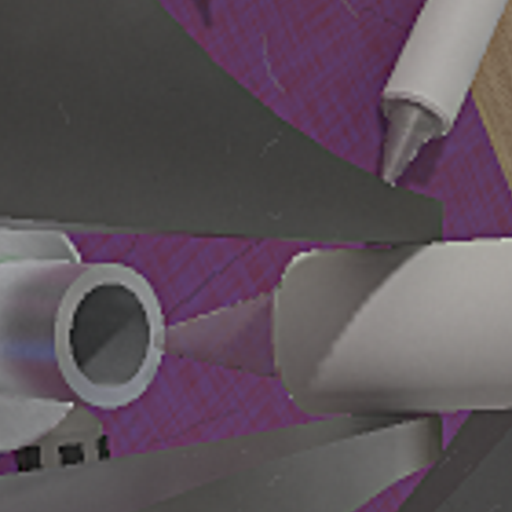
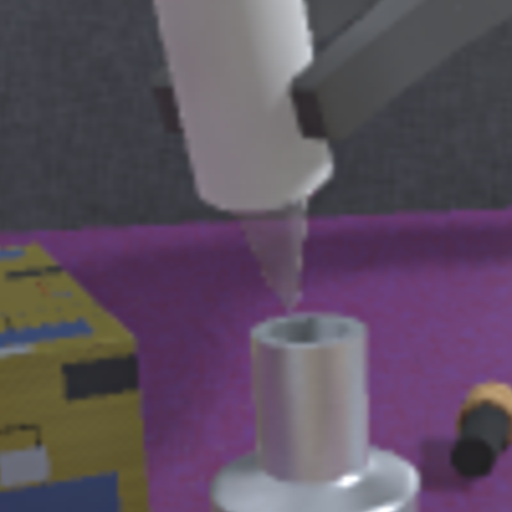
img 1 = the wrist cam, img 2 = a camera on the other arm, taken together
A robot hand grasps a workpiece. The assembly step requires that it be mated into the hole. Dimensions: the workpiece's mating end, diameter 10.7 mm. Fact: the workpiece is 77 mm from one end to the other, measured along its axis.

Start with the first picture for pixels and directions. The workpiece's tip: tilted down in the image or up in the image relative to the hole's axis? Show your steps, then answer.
Tip at (159,340)
30 mm back along its center line: (407,328)
If it were straight, that would be at (353,354)
The difference has a component of 30.2 px up in the image
At about 10.26 px/mm, that's 30.2 / 10.26 = 2.9 mm
Its rear end leans asin(2.9 / 30) = 6° that way, so its tip points down in the image
=> down
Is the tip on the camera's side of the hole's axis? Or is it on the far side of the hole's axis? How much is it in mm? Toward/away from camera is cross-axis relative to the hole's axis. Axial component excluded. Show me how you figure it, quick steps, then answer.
The first picture: tip at (159,340), hole at (110,335)
The second picture: tip at (289,303), hole at (308,330)
Let g be the gap along the axis, d the offset away from the first picture's camera, and s the offset downward in the first picture
s ≈ 0.2 mm
In the first picture it looks 5.4 mm out along the axis: 0.61 g + 0.8 d = 5.4
In the second picture it looks 3.5 mm out along the axis: 0.96 g - 0.22 d + 0.18 s = 3.5
Solving: g = 4.4 mm, d = 3.4 mm
=> 3.4 mm to the far side
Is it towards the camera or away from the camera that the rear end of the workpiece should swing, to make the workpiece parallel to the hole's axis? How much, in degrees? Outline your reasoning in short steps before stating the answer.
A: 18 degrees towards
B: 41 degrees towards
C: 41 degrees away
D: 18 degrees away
Tip at (159,340)
30 mm back along its center line: (407,328)
If it were straight, that would be at (353,354)
The difference has a component of 64.8 px away from the camera
At about 6.86 px/mm, that's 64.8 / 6.86 = 9.4 mm
Its rear end leans asin(9.4 / 30) = 18° that way, so its tip points towards the camera
=> A
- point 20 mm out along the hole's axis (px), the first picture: (228,344)
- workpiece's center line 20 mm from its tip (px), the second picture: (262,169)
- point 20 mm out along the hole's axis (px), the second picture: (302,182)
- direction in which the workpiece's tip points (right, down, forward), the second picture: [0.18, 0.85, 0.50]
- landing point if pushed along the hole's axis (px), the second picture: (291,336)
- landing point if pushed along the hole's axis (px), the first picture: (134,339)
